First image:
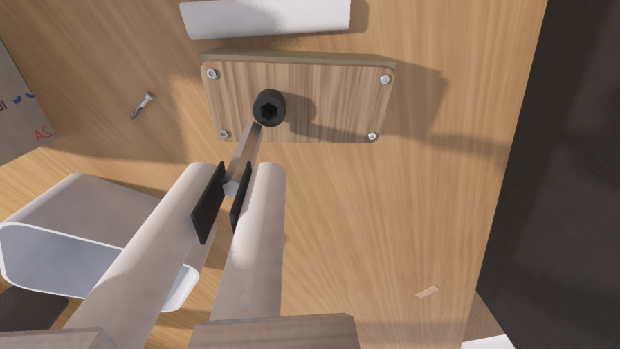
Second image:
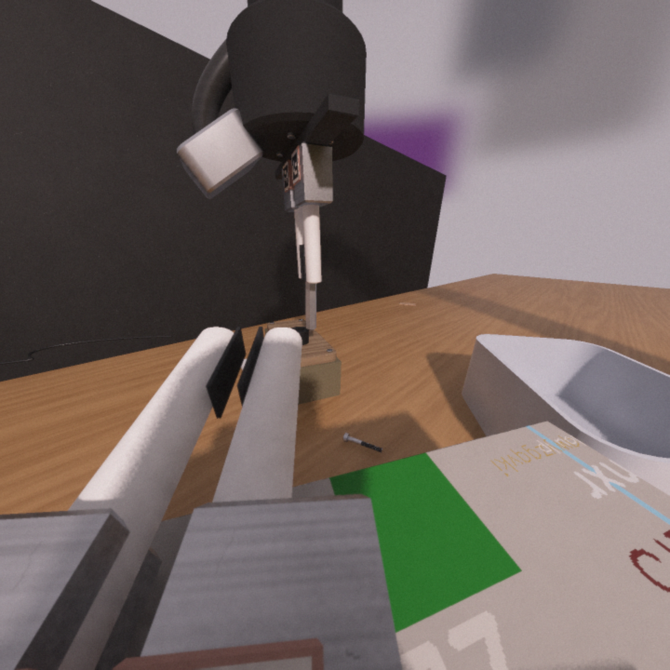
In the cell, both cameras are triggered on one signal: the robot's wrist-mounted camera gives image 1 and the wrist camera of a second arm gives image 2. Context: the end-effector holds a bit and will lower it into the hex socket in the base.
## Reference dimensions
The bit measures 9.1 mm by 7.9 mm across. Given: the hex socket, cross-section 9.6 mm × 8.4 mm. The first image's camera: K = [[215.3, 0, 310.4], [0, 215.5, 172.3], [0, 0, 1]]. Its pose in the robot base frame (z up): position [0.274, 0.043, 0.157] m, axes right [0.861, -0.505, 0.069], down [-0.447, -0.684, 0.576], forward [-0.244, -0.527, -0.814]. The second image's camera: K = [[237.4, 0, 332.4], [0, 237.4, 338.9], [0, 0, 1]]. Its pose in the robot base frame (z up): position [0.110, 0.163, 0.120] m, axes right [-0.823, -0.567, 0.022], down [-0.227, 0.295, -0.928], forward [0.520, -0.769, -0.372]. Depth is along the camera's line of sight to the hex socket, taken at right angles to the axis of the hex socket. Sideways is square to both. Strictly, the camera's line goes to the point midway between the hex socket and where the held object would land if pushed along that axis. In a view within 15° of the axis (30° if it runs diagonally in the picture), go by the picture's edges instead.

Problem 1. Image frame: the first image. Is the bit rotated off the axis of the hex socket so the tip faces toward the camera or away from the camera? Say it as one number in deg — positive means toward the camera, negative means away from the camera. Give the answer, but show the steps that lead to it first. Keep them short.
If it were straight, the bit would be seen about 26° from end-on
It's seen about 26° from end-on
Its rear end leans 26 - 26 = 0°
Final answer: 0
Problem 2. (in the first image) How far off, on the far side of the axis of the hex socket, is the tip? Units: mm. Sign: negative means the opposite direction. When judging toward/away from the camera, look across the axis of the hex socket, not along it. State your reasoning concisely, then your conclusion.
The first image: tip at (254, 129), hex socket at (269, 112)
The second image: tip at (311, 328), hex socket at (299, 329)
Let g be the gap along the axis, d the offset away from the first image's camera, and s the offset to the right in the first image
s ≈ -4.2 mm
In the first image it looks 10.3 mm out along the axis: 0.35 g + 0.94 d + 0.05 s = 10.3
In the second image it looks 0.4 mm out along the axis: 0.94 g - 0.03 d + 0.33 s = 0.4
Solving: g = 2.2 mm, d = 10.4 mm
Final answer: +10.4
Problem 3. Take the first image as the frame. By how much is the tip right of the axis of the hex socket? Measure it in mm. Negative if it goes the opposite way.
-4.2
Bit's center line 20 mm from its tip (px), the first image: (248, 148)
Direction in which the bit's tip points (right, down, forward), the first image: [-0.07, -0.58, 0.81]
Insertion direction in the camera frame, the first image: [-0.07, -0.58, 0.81]
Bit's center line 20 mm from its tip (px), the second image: (311, 305)
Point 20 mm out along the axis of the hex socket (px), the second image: (298, 306)
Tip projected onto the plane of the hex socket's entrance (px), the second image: (311, 331)
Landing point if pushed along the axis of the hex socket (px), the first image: (255, 127)
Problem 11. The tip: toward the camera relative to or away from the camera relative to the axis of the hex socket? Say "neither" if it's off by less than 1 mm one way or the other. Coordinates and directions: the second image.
Toward
